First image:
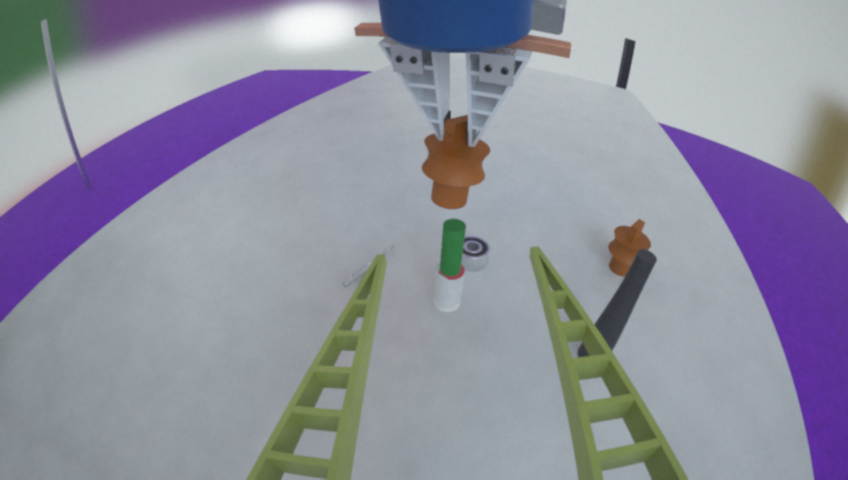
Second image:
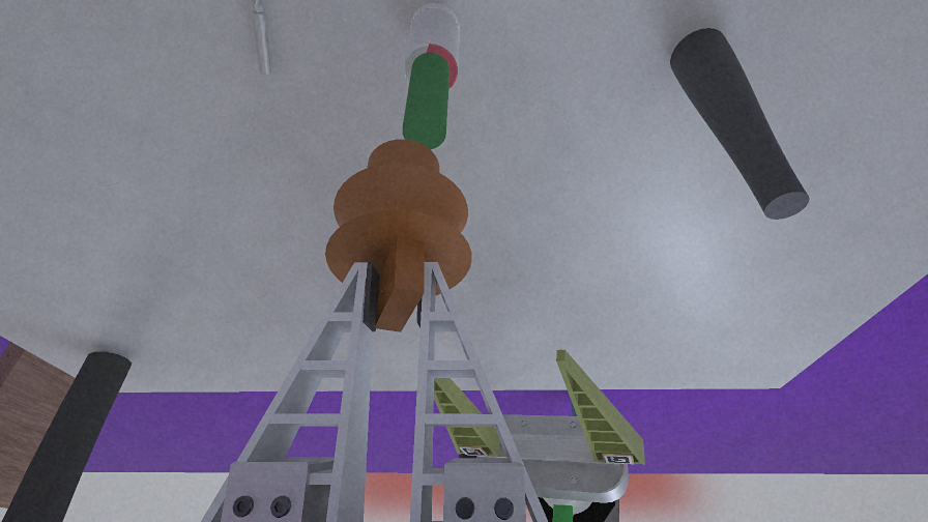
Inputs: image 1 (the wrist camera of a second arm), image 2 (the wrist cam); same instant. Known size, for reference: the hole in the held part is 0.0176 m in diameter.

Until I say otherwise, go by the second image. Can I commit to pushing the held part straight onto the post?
Not yet. Swing the held part's rear end 4° to the left, pivoting on its leading end. Move the held part 5.5 mm to the right and 1.3 mm nearer to the camera. Then push it straight on.
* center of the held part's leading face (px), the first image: (448, 199)
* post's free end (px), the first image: (454, 225)
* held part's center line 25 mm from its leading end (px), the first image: (454, 166)
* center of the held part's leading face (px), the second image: (404, 168)
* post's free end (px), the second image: (424, 132)
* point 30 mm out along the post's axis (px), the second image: (418, 188)
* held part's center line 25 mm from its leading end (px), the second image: (401, 221)
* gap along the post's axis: 19.7 mm
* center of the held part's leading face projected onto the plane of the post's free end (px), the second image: (408, 132)
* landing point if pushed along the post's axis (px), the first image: (446, 223)
